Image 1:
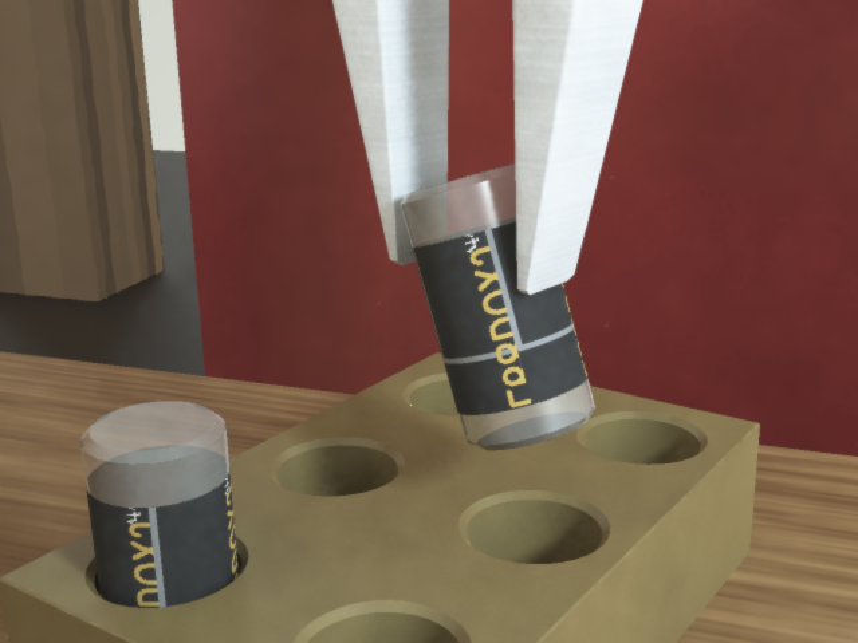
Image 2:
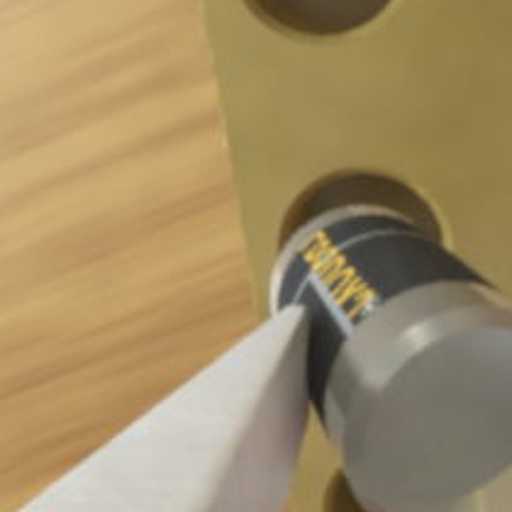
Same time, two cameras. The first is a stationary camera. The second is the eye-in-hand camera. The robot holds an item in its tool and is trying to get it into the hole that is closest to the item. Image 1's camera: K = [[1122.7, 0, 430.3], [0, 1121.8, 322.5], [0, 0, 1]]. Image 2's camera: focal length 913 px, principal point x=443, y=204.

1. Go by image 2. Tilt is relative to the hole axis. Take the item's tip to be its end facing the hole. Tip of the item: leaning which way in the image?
Left
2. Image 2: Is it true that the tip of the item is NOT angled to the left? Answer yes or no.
no
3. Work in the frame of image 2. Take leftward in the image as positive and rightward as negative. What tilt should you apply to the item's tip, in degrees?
-18°
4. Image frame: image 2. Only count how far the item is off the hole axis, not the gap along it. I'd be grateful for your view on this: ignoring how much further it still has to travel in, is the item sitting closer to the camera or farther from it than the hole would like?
closer
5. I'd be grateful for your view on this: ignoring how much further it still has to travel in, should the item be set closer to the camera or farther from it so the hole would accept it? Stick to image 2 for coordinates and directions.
farther
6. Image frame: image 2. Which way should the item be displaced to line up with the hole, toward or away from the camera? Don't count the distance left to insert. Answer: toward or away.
away
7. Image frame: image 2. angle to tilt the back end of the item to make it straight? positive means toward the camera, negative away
-6°
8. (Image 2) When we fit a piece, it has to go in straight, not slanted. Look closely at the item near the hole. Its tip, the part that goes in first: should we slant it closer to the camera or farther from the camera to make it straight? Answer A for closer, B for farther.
A
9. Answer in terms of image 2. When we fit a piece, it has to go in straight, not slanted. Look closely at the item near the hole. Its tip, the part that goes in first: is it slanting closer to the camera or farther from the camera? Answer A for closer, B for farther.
B
